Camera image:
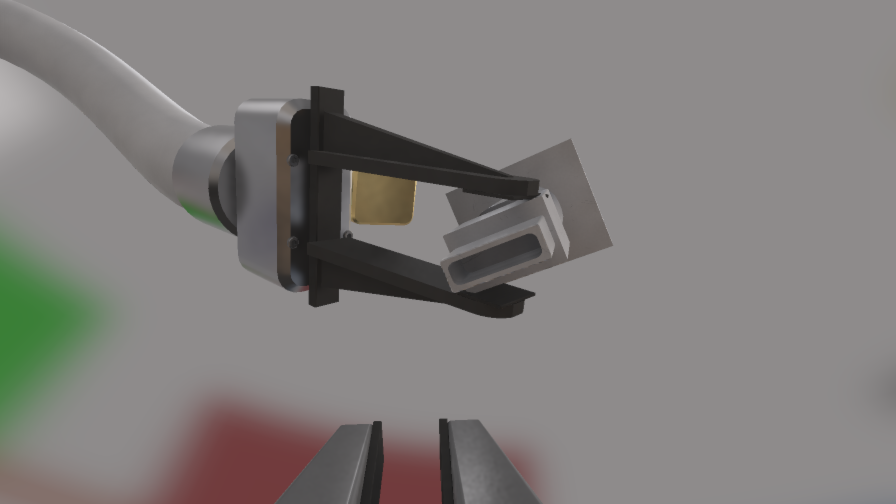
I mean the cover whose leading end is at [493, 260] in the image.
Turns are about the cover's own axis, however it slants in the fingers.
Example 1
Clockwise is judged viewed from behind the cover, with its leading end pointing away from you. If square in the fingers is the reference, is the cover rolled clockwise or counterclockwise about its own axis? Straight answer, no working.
Clockwise

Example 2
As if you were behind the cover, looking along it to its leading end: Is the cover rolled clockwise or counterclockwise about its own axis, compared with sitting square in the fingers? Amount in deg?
Clockwise, 29°

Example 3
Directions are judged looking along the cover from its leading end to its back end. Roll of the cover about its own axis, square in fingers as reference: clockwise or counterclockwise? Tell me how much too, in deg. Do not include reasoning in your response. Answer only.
Counterclockwise, 29°
